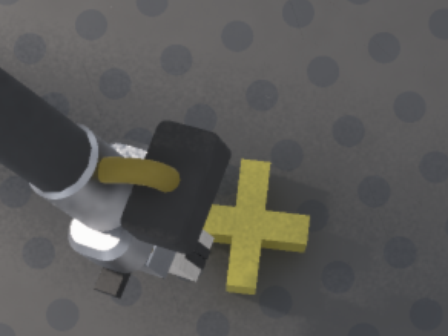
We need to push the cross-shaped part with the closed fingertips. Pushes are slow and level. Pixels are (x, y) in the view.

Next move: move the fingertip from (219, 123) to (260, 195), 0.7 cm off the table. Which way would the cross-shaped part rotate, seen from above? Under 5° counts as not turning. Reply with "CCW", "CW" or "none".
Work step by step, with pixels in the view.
In the view, it goes mostly down.
The center of mass is at (248, 227).
The push's line passes right of the center of mass.
Pushing down, right of the center of mass, turns it clockwise.
Answer: CW
